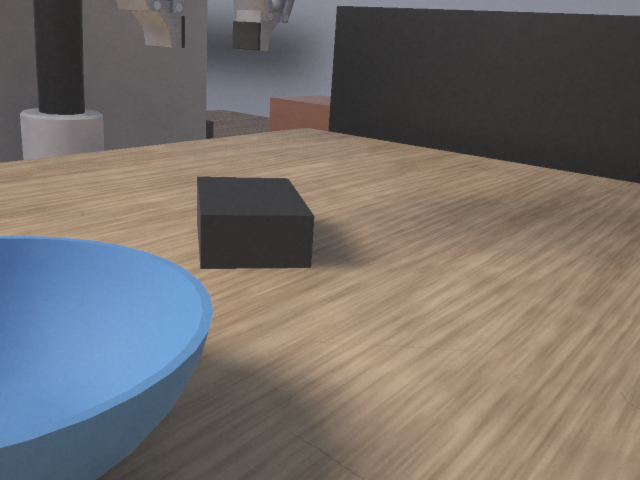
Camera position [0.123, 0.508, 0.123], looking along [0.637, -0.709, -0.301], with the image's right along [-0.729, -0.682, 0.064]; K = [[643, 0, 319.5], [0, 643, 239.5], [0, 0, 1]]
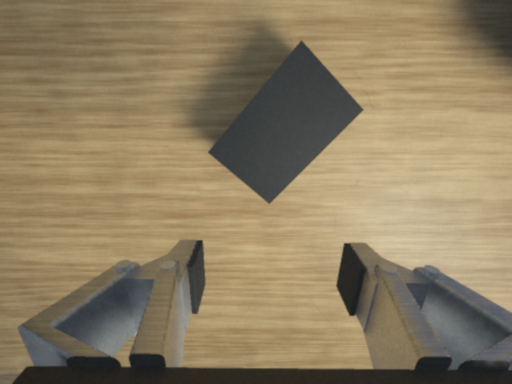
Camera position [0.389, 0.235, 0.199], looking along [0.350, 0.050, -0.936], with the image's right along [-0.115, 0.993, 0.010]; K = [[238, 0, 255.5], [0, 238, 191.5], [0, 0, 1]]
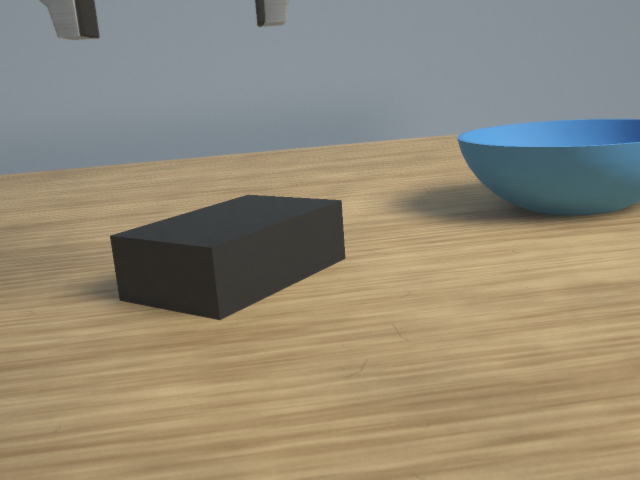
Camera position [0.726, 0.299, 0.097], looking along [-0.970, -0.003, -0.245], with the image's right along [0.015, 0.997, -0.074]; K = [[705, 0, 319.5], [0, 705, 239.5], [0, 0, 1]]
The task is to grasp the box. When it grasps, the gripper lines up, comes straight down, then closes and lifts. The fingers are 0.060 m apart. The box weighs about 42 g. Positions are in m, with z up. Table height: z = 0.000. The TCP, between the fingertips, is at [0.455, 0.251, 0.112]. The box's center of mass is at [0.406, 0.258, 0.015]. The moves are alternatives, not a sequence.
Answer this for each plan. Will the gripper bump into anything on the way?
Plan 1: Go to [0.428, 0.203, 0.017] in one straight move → Yes
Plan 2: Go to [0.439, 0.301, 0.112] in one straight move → No
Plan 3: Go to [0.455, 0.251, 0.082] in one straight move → No
